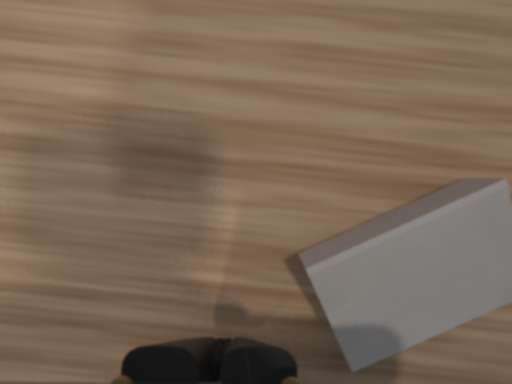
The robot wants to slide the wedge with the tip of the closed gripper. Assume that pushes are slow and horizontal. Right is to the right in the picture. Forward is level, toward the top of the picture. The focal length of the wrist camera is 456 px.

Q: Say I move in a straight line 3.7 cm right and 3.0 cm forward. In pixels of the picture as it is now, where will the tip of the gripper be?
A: [346, 250]

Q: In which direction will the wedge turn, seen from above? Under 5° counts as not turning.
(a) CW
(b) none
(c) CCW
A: a
